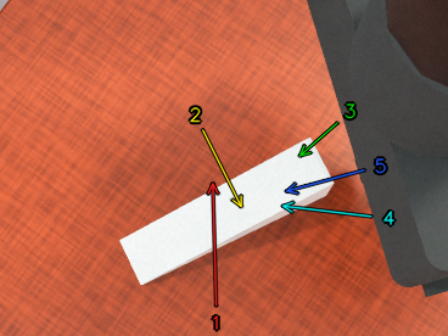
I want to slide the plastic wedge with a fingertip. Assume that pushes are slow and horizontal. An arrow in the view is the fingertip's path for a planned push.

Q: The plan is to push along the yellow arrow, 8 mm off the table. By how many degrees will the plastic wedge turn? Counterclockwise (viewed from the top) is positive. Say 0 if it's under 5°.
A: 18
